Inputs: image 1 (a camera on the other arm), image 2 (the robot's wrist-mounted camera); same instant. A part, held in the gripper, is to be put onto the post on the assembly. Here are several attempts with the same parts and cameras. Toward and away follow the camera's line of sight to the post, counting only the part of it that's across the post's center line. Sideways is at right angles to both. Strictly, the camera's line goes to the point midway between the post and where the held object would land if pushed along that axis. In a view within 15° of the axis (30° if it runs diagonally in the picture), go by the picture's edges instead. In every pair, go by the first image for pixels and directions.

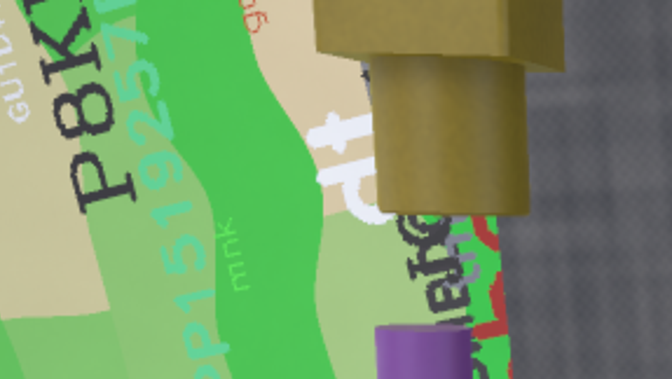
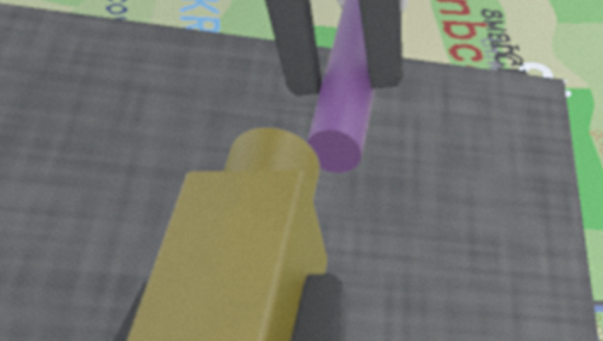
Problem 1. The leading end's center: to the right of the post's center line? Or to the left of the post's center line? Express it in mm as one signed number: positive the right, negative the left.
+3
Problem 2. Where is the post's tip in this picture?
(423, 327)
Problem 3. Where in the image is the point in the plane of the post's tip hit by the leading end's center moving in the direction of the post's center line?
(460, 335)

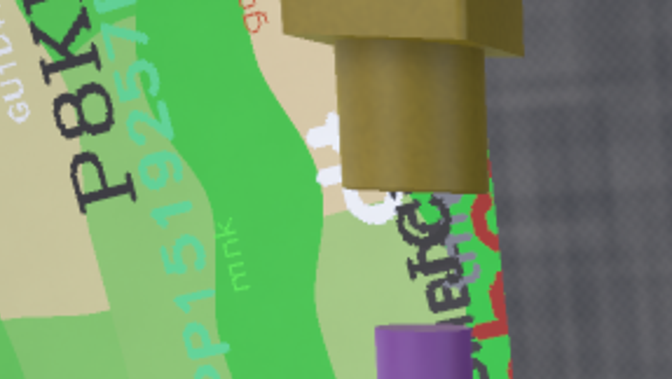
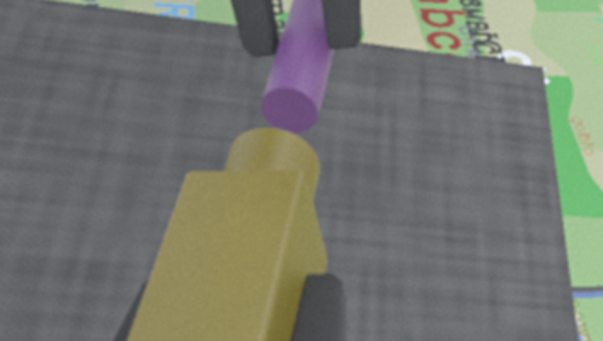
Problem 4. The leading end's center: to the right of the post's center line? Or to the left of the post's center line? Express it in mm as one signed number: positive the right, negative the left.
0
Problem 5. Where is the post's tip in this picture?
(423, 327)
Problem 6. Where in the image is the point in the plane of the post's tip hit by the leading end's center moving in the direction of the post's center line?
(423, 327)

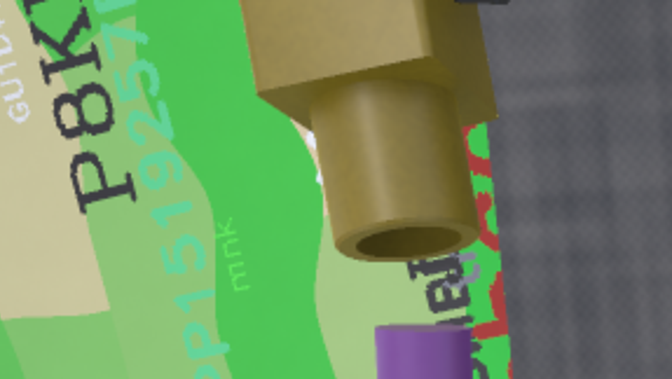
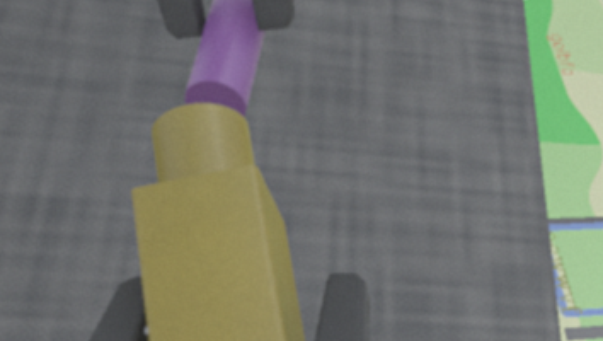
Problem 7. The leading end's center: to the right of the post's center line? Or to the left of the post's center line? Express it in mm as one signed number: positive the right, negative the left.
-1
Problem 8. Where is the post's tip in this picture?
(423, 327)
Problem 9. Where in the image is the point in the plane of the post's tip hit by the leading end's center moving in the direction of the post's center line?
(413, 329)

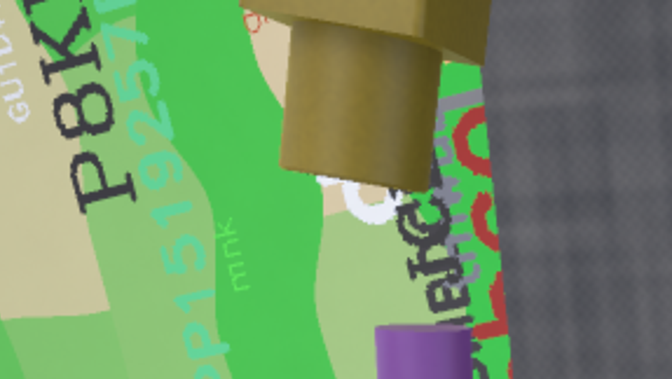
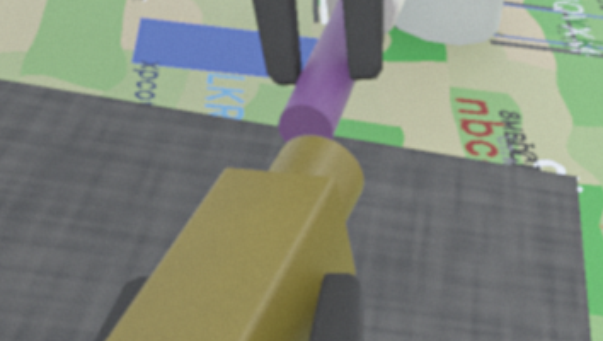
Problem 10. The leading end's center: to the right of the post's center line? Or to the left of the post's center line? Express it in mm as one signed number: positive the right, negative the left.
-5
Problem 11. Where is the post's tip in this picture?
(423, 327)
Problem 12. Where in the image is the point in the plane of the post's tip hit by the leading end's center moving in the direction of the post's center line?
(362, 325)

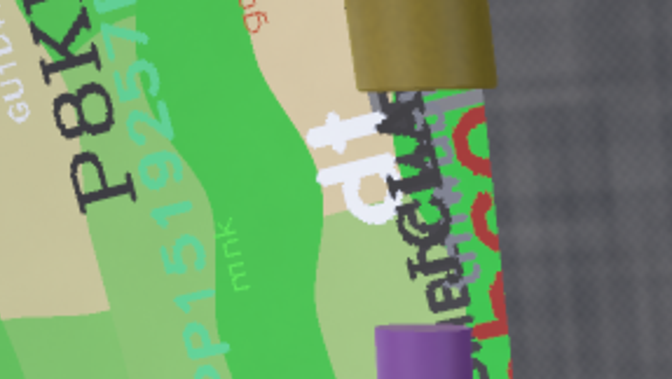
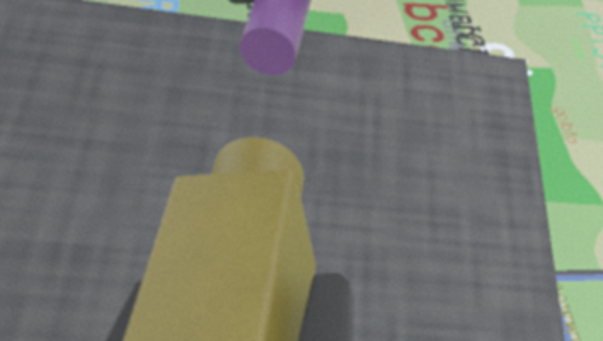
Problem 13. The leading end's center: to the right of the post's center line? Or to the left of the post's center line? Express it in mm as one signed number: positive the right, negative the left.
+1
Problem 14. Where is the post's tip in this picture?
(423, 327)
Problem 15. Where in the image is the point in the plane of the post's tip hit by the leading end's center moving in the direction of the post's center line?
(438, 321)

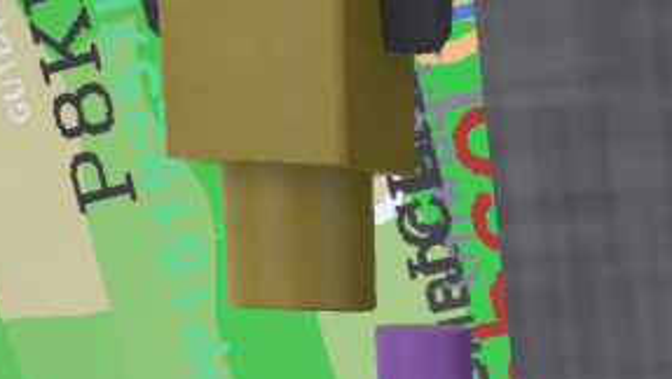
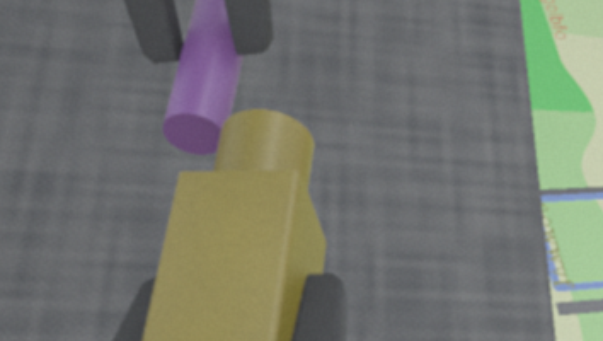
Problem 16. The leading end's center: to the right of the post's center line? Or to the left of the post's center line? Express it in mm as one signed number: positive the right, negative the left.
-10
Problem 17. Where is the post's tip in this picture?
(423, 327)
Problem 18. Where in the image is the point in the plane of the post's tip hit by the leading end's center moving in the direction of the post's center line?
(304, 323)
